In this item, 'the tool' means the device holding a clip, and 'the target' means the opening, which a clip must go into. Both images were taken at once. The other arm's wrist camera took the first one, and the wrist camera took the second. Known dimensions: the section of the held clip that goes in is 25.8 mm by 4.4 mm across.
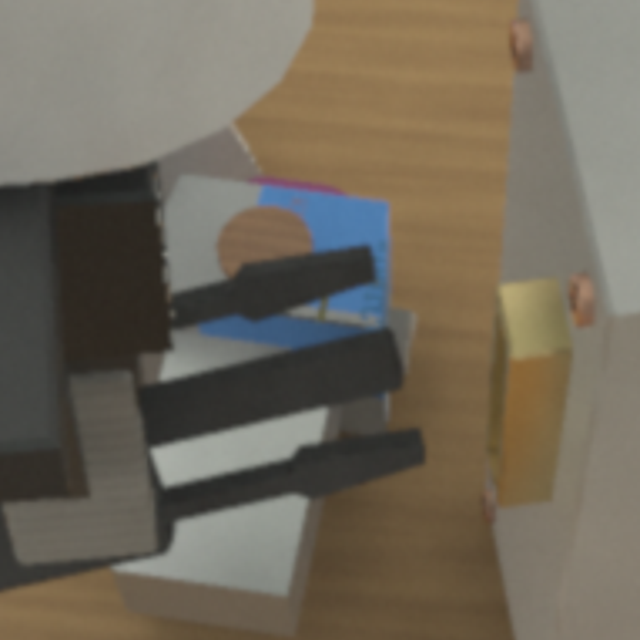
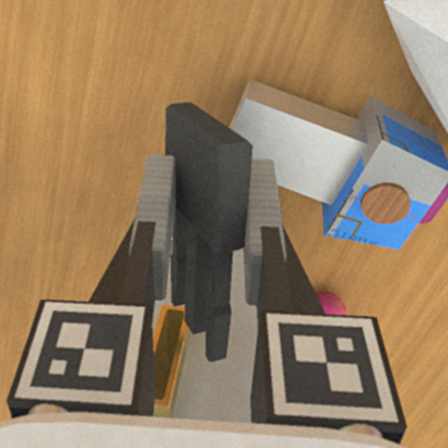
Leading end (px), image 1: (399, 356)
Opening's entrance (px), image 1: (496, 405)
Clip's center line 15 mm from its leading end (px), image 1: (257, 390)
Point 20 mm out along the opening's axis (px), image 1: (298, 434)
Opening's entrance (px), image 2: (165, 350)
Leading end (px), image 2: (196, 327)
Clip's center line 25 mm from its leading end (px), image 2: (200, 234)
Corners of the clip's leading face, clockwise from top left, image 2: (170, 300), (186, 297), (227, 357), (209, 362)
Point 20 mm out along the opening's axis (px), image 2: (162, 291)
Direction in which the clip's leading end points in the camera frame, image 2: [-0.02, 0.95, 0.31]
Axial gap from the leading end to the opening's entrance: 8.6 mm
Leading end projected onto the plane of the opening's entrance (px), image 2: (197, 352)
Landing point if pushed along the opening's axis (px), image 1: (482, 344)
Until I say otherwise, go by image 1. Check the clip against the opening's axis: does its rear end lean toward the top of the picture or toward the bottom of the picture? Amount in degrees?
Down, 5.0°
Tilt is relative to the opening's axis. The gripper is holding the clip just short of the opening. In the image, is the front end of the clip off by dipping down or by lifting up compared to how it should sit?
up
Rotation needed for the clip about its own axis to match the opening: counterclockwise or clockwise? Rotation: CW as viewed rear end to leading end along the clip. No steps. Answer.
Clockwise
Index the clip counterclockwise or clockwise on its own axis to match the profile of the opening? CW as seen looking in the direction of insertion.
Clockwise
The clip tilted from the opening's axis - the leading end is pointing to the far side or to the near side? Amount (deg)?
Near side, 9.2°
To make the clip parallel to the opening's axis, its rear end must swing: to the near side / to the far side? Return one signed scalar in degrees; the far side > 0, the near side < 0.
-9.2
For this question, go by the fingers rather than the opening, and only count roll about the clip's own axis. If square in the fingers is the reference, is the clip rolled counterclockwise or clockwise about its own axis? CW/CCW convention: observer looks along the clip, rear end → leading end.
Counterclockwise
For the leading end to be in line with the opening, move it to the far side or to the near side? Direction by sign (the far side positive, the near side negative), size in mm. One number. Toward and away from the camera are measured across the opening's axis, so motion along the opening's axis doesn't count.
-4.9
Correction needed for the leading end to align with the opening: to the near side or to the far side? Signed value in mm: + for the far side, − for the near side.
-4.9
